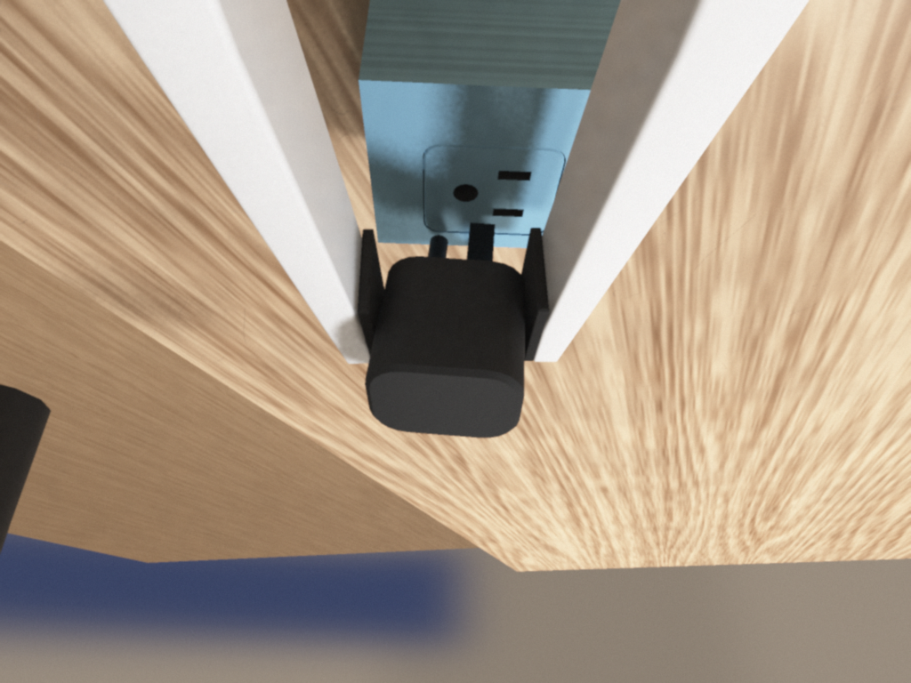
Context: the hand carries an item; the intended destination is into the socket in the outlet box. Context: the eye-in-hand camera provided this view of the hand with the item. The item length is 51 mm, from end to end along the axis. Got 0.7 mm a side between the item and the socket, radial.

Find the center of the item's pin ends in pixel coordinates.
[461, 242]

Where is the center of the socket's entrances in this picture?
[490, 194]

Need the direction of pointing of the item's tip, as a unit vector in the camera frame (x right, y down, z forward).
[0.08, -0.78, 0.62]

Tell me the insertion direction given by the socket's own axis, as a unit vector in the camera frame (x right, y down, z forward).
[0.01, -0.87, 0.49]

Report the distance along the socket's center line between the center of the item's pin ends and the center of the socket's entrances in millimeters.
3 mm

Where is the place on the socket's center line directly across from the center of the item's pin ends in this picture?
[490, 202]

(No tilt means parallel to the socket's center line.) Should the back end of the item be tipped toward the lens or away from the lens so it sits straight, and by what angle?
Away from the lens, 9.4°

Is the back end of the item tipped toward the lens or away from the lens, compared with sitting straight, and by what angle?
Toward the lens, 9.4°

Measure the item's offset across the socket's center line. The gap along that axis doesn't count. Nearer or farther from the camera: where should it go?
nearer

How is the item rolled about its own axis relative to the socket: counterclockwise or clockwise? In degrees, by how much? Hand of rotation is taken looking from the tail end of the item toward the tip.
counterclockwise, 1.6°

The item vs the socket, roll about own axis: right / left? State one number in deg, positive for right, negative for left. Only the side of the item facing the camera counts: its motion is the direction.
-1.6

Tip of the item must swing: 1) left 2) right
1

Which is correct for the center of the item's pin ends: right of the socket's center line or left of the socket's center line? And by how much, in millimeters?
left, 7 mm

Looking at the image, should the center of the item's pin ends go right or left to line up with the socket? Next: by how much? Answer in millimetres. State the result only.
right, 7 mm
